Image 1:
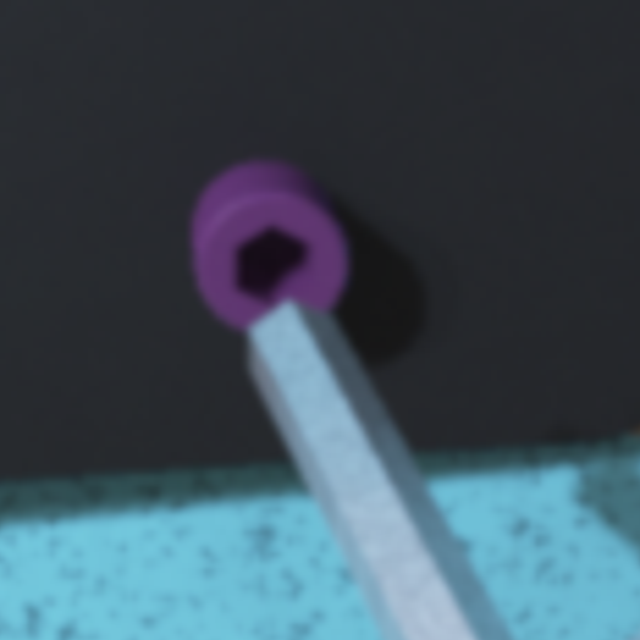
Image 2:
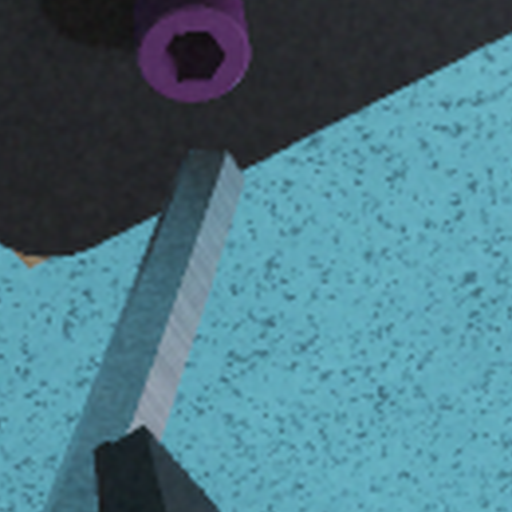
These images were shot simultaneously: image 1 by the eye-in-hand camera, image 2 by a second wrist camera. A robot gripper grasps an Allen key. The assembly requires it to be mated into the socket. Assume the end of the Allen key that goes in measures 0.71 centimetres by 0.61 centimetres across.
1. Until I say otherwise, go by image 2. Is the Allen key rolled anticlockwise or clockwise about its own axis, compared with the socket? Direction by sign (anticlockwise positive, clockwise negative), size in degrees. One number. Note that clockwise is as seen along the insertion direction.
0
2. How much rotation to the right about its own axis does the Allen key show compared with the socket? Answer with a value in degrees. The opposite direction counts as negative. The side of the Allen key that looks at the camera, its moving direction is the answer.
0
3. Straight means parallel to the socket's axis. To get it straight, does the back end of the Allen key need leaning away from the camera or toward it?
Away from the camera
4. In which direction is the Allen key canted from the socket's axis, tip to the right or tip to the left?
Right
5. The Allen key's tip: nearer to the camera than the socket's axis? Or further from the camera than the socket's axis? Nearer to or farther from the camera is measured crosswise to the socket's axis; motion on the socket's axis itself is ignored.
Further
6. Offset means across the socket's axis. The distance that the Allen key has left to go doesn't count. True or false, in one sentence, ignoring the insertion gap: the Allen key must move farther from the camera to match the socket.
False, it must not move farther from the camera.
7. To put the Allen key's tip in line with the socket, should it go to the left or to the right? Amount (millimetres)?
Left, 0.6 mm
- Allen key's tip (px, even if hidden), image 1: (289, 339)
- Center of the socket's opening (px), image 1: (273, 267)
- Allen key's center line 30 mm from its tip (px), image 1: (417, 582)
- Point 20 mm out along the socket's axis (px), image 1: (291, 355)
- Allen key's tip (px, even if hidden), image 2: (211, 173)
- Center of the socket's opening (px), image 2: (193, 56)
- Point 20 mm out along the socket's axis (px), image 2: (204, 165)
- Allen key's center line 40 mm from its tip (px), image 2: (110, 452)
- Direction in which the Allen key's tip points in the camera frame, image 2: [0.29, -0.64, 0.71]
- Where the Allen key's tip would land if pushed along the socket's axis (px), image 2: (199, 64)
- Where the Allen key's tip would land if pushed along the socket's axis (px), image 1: (271, 252)
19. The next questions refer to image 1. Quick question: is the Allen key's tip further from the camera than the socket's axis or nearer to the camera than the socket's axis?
Nearer
